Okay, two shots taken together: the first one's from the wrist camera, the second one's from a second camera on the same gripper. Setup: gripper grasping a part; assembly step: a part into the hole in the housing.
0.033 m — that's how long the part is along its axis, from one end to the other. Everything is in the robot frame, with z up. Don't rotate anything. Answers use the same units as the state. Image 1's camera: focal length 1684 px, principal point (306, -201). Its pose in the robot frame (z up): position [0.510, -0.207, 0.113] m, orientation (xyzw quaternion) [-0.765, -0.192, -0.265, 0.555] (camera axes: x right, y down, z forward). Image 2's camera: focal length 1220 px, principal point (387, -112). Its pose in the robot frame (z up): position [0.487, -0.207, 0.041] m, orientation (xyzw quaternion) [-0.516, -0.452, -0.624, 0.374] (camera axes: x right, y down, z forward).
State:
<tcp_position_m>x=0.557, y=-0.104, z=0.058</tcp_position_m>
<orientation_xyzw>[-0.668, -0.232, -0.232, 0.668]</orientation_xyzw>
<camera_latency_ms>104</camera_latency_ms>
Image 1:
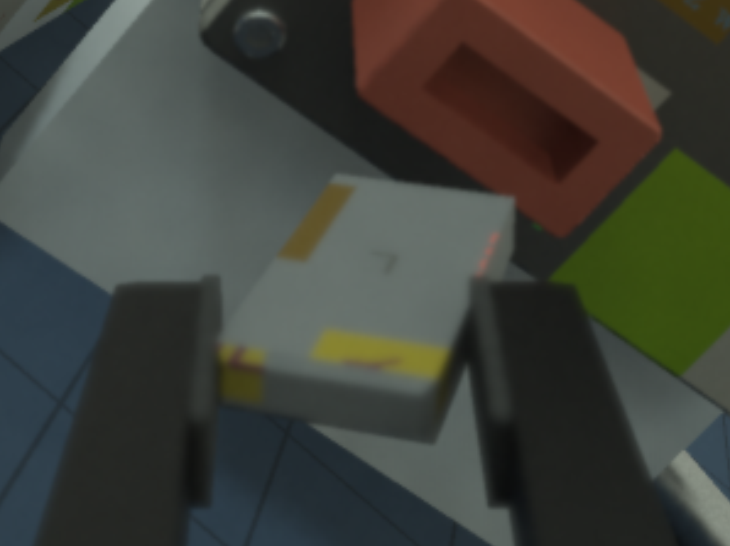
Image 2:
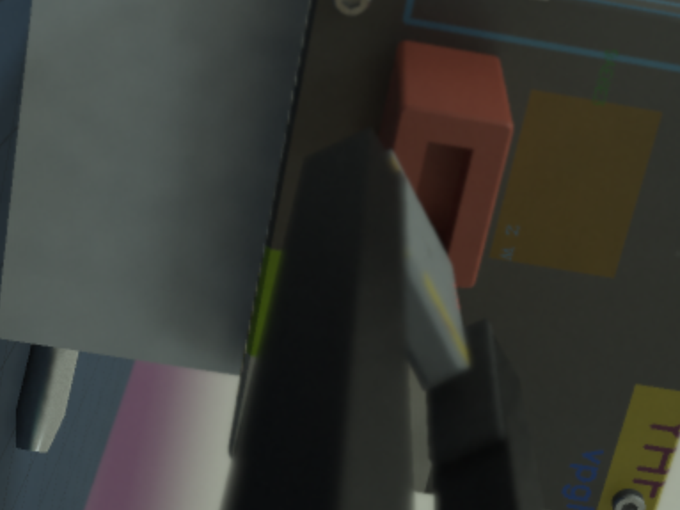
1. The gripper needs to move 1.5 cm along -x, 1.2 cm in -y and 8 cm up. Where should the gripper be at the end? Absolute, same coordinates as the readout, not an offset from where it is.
x=0.542, y=-0.116, z=0.138

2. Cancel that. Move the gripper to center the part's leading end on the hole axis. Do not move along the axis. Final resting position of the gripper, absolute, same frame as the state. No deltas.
x=0.564, y=-0.104, z=0.064

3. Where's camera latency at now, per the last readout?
104 ms
